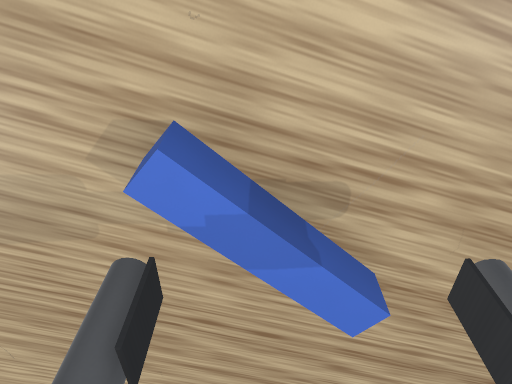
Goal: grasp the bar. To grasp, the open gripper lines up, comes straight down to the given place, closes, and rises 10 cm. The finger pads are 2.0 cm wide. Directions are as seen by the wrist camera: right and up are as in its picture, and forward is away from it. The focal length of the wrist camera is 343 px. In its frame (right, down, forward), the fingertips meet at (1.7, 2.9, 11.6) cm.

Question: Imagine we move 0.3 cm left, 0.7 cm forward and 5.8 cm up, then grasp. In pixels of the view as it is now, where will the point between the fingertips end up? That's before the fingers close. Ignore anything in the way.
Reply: (295, 112)

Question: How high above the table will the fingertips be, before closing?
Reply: 1.3 cm

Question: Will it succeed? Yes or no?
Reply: No

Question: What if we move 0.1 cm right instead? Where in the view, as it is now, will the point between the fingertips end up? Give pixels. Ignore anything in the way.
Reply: (310, 278)

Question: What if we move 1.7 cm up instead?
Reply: (306, 227)

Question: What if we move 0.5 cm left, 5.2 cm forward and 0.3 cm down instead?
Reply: (281, 258)

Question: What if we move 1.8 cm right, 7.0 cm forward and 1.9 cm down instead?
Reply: (321, 281)

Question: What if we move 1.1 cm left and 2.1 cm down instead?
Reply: (272, 341)

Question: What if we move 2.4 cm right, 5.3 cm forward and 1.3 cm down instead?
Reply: (339, 278)
